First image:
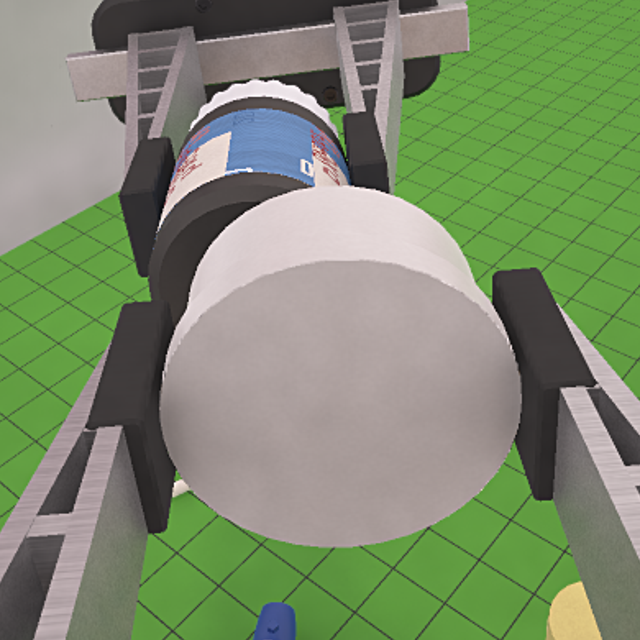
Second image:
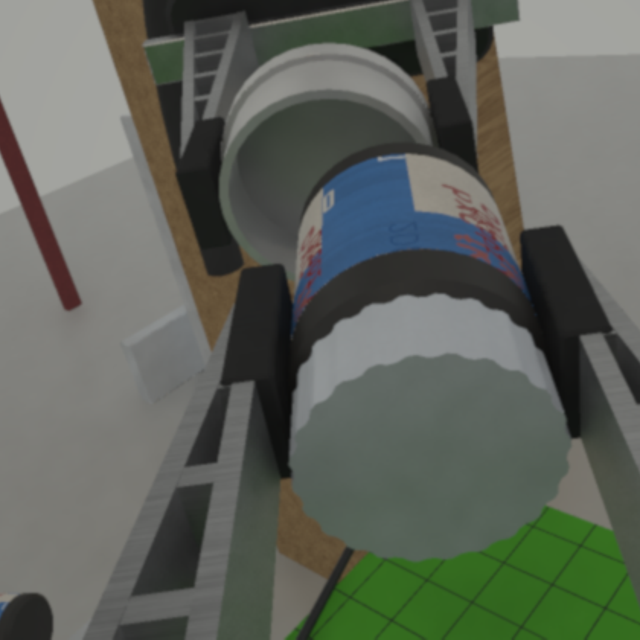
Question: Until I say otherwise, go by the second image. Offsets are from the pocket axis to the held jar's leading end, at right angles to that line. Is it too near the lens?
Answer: No
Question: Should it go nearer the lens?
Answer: Yes
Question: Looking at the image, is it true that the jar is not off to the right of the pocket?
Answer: No
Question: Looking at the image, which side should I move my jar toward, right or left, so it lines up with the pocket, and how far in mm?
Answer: Left, 12.6 mm
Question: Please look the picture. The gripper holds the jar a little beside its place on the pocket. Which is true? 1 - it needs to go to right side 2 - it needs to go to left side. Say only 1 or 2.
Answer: 2
